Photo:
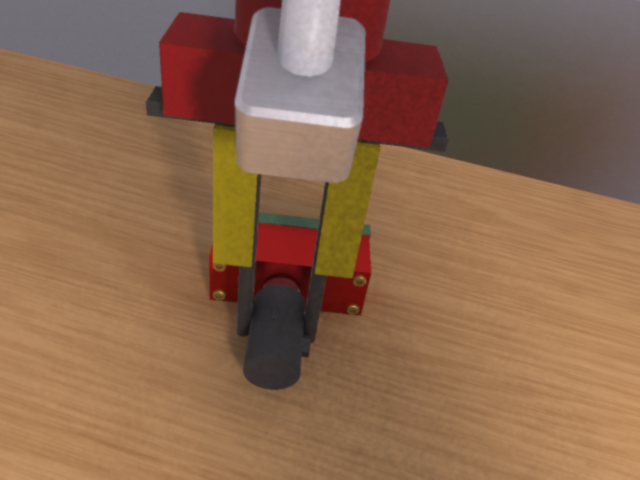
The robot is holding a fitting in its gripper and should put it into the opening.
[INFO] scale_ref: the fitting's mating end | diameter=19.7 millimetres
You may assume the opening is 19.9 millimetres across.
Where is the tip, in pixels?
x=281, y=290
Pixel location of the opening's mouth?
x=281, y=286
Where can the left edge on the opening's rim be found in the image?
x=263, y=284
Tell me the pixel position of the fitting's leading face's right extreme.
x=298, y=292
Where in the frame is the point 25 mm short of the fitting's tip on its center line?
x=277, y=326
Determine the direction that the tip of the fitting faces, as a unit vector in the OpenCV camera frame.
[0.03, -0.64, 0.77]
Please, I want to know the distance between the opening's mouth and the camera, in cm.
30.4 cm
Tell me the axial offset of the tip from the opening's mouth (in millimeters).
2.9
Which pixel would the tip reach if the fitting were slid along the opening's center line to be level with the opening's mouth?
x=281, y=286
